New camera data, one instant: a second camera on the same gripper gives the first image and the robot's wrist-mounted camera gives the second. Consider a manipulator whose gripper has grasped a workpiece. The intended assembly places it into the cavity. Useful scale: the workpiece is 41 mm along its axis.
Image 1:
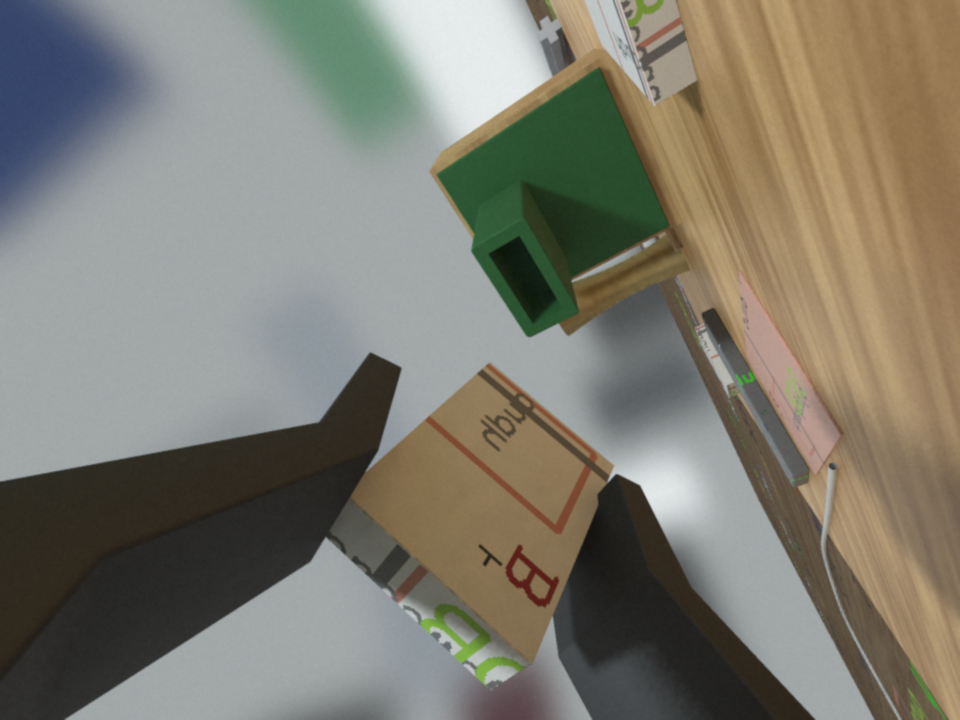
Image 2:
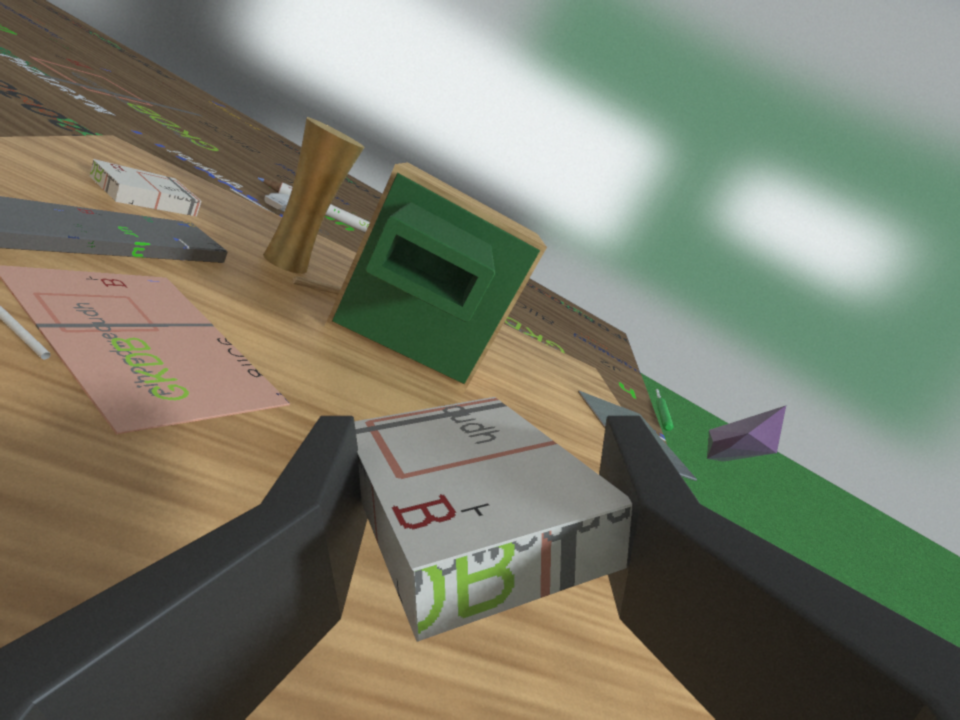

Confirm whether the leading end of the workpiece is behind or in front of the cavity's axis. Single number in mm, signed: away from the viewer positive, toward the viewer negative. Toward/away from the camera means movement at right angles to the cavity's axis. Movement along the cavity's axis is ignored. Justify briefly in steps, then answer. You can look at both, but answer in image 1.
Image 1: leading end at (537, 428), cavity at (526, 282)
Image 2: leading end at (424, 432), cavity at (430, 271)
Let g be the gap along the axis, d the offset away from image 1's camera, and s the offset to the right in image 1
s ≈ 0.3 mm
In image 1 it looks 26.6 mm out along the axis: 0.4 g + 0.92 d = 26.6
In image 2 it looks 27.5 mm out along the axis: 0.23 g - 0.49 d + 0.84 s = 27.5
Solving: g = 93.5 mm, d = -11.7 mm
=> -11.7
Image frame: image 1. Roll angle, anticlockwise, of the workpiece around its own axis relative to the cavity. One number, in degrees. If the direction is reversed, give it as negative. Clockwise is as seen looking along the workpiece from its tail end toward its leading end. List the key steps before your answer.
Across its leading end, its midline runs from (478, 378) to (598, 479)
Matched to the cavity, that would run from (502, 359) to (570, 493)
So it's rolled about 28° anticlockwise
=> 28
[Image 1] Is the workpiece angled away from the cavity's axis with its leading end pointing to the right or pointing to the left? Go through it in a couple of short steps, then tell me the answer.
Leading end at (537, 428)
30 mm back along its center line: (461, 533)
If it were straight, that would be at (546, 571)
The difference has a component of 82.8 px to the left
At about 7.39 px/mm, that's 82.8 / 7.39 = 11.2 mm
Its tail end leans asin(11.2 / 30) = 22° that way, so its leading end points to the right
=> Right
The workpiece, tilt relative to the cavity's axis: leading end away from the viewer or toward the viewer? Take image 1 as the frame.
Away
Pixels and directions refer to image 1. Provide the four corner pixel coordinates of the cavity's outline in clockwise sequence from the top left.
(488, 253), (519, 235), (562, 308), (532, 324)
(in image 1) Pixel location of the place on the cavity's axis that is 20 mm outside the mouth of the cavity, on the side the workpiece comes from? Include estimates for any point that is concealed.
(528, 307)
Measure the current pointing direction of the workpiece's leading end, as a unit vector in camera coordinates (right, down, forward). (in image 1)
[0.44, -0.37, 0.82]
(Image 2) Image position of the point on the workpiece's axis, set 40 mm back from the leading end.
(530, 563)
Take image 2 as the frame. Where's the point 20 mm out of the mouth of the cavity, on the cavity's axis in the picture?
(424, 285)
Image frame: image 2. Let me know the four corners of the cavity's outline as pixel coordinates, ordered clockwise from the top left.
(396, 233), (478, 276), (462, 307), (381, 266)
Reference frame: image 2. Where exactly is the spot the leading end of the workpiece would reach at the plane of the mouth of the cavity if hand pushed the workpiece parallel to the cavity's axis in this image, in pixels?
(450, 298)
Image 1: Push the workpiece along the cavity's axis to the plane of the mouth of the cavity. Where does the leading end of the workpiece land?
(525, 249)
